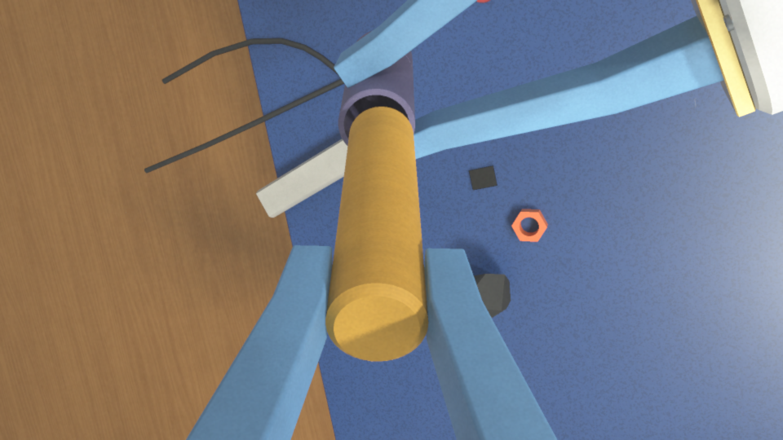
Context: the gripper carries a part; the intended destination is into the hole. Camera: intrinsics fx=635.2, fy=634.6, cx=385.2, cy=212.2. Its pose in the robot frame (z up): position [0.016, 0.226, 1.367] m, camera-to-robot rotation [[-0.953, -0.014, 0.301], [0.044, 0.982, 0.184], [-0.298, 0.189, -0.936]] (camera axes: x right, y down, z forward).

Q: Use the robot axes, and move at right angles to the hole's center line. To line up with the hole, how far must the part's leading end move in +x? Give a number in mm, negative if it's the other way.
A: 1.9
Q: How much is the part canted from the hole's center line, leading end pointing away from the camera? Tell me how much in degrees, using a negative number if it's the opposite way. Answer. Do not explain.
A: 2
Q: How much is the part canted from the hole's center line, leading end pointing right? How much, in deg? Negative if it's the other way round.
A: -1
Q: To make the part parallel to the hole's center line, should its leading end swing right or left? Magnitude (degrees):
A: 1 degree right
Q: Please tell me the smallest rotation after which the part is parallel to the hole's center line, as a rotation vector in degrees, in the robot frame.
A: [-2, 1, -1]
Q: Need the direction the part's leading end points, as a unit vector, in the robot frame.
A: [0.26, -0.36, -0.90]
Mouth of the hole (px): (376, 125)
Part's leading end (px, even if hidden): (381, 134)
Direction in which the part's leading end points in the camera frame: [0.00, -0.52, 0.85]
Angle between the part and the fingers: 0 degrees
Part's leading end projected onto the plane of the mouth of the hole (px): (382, 126)
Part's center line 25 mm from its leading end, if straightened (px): (379, 168)
